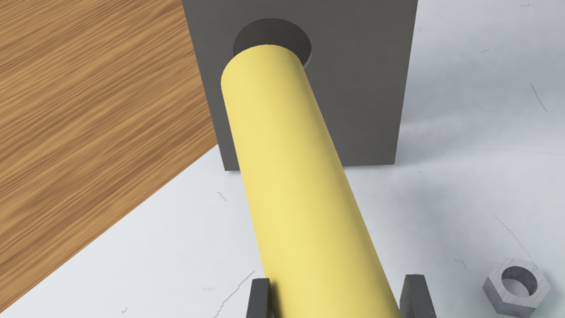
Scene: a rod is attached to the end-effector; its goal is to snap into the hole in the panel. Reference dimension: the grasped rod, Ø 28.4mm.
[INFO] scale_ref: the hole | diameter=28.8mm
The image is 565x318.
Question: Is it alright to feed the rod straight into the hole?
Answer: No. Swing the rod's rear end 13° left and 2° farther from the camera, pivoting on its leading end. Move the rod 3.0 mm right and 2.9 mm farther from the camera. Then guide it straight in.
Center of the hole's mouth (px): x=272, y=51
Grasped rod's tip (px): x=262, y=80
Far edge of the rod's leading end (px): x=261, y=111
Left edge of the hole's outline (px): x=233, y=49
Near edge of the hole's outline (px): x=274, y=18
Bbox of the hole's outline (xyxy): [233, 18, 311, 81]
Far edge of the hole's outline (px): x=270, y=81
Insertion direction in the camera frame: [0.01, -0.78, 0.62]
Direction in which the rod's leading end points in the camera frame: [-0.23, -0.75, 0.62]
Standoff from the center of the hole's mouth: 19.1 mm
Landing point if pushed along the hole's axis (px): x=264, y=44
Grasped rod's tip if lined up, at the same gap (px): x=271, y=87
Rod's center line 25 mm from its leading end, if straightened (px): x=259, y=134
